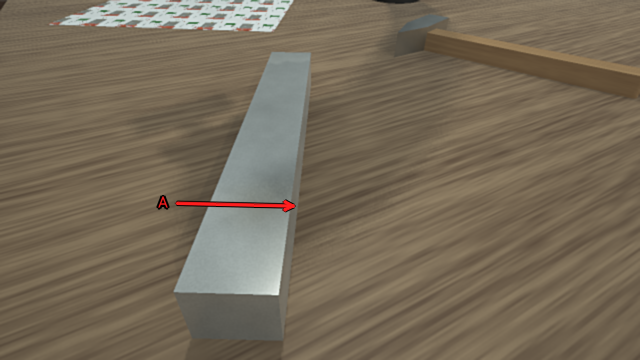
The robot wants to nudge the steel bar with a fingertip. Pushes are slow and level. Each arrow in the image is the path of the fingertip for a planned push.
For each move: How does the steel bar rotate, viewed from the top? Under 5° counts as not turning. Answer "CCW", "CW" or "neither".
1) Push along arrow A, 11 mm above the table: CCW
